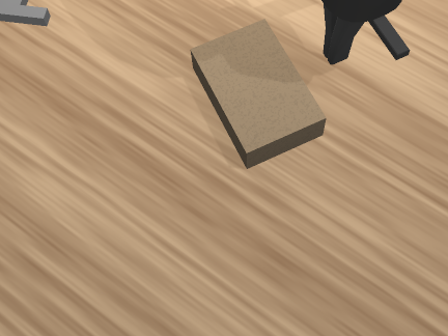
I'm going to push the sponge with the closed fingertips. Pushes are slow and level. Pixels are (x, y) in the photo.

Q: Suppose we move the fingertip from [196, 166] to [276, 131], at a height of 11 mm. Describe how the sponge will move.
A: It slides, and turns counterclockwise by about 30° (seen from above).
